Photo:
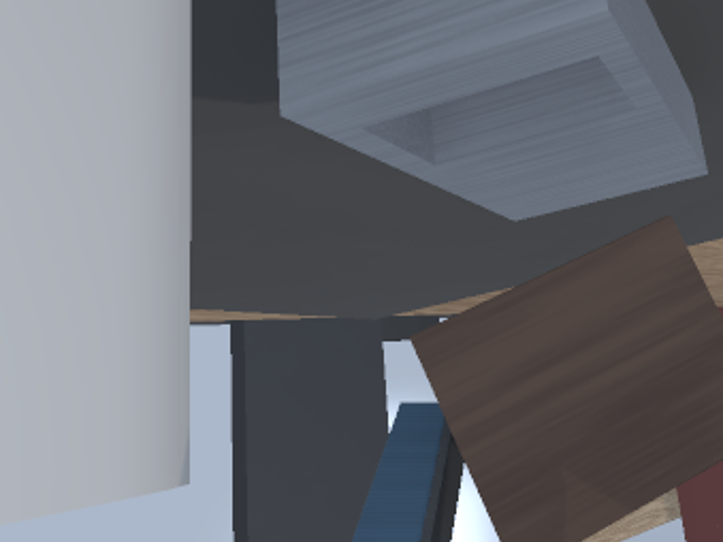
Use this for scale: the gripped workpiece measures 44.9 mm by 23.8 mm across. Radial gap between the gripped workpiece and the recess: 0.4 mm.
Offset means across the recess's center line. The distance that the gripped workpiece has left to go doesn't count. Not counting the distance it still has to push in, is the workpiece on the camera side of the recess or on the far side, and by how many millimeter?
On the camera side, 2 mm.

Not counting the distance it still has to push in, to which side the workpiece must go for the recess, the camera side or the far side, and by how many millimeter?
To the far side, 2 mm.

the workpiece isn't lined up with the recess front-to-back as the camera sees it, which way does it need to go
back, away from the camera

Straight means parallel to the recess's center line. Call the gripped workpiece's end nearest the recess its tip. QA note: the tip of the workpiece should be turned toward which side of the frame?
Right

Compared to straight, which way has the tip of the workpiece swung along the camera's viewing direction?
Toward the camera

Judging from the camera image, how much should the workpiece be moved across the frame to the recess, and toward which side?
3 mm toward the left

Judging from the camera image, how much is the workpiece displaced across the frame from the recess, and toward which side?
3 mm toward the right
